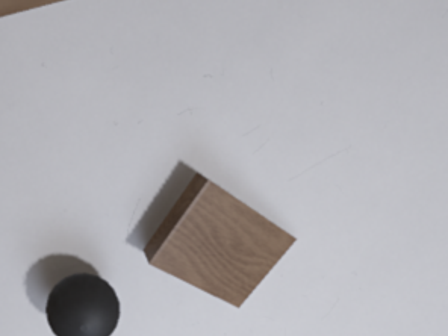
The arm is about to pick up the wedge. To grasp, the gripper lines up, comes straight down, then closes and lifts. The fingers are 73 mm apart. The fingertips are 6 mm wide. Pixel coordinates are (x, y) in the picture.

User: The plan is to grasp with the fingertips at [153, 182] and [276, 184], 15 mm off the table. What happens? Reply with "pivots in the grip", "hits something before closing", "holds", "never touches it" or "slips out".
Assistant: slips out
